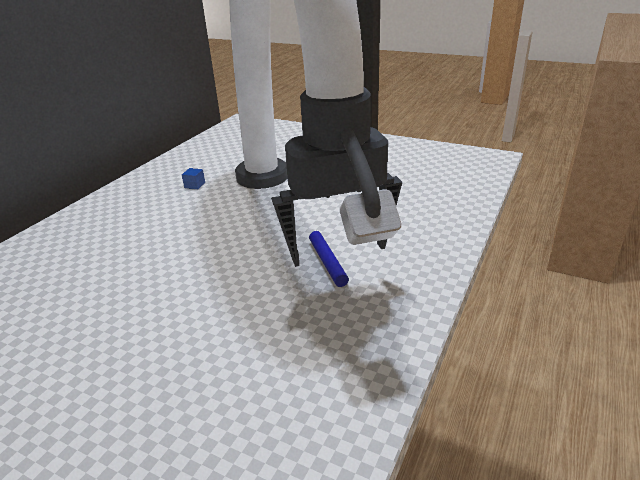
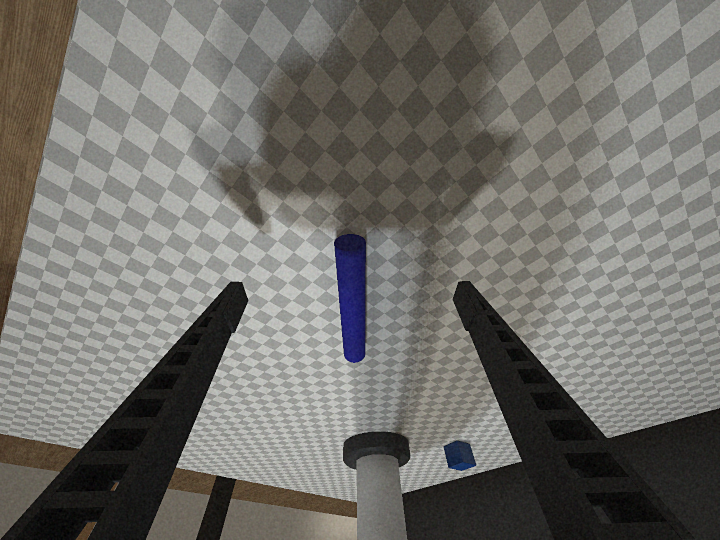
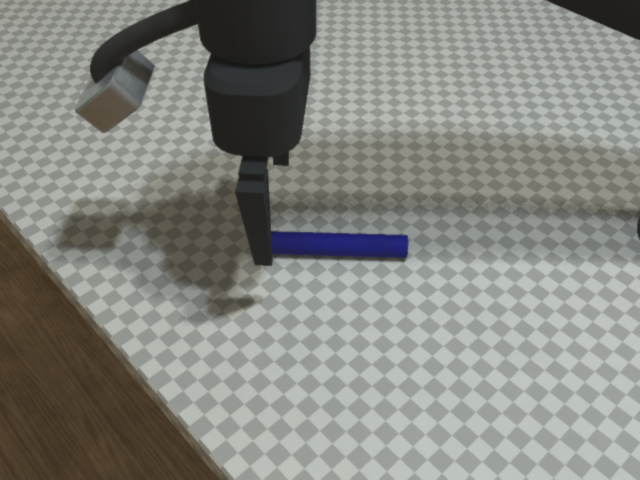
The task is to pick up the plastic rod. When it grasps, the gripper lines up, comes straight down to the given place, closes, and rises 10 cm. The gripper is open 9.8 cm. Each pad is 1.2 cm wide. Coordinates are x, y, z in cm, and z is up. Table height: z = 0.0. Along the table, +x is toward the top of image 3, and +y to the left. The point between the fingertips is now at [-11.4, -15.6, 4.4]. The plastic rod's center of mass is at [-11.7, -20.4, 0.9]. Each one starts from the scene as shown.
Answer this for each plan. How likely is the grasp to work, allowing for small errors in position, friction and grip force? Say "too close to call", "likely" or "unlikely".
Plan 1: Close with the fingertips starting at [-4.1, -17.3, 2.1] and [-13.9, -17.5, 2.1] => unlikely
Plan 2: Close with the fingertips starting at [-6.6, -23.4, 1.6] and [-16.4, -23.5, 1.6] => unlikely
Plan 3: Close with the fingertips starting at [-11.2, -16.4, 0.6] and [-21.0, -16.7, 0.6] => unlikely
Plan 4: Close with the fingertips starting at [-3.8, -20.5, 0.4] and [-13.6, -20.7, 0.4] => likely
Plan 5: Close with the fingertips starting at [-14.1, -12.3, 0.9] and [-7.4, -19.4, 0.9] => unlikely
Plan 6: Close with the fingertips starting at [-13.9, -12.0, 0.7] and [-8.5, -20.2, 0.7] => too close to call
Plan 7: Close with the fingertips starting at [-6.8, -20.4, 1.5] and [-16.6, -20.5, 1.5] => unlikely
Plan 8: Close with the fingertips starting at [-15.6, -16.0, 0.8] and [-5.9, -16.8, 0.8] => likely
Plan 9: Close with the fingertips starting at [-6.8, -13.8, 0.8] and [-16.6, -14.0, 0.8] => unlikely
